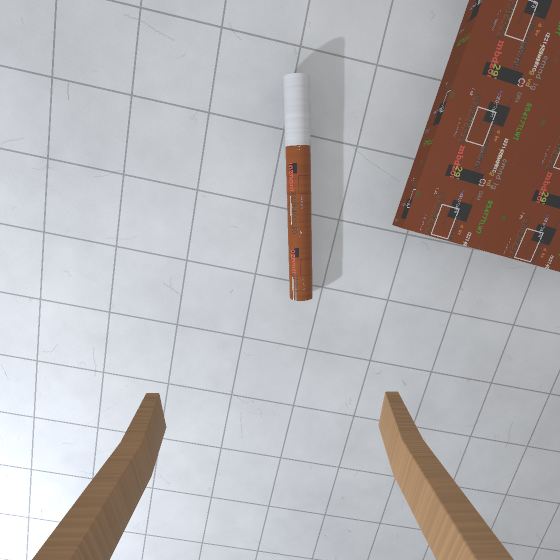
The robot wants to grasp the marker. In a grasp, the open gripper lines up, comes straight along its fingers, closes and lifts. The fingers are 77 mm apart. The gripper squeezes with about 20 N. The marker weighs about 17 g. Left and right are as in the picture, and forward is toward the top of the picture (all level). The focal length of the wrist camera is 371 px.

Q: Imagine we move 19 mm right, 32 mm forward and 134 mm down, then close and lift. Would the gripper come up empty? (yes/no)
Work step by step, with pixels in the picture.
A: Open fingertips: (244, 253) and (357, 253)
Their height above the table: 7 mm
Way in: clear.
The fingers overlap it by 12 mm from their tips.
Width at the pads: 15 mm
Once gripped, the pads press on it head-on.
Weight: about 17 g
Center of mass: (299, 194)
The pads can hold that.
Answer: no

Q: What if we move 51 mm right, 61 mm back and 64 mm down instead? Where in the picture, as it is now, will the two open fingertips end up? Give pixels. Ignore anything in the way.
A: (295, 438) and (430, 437)
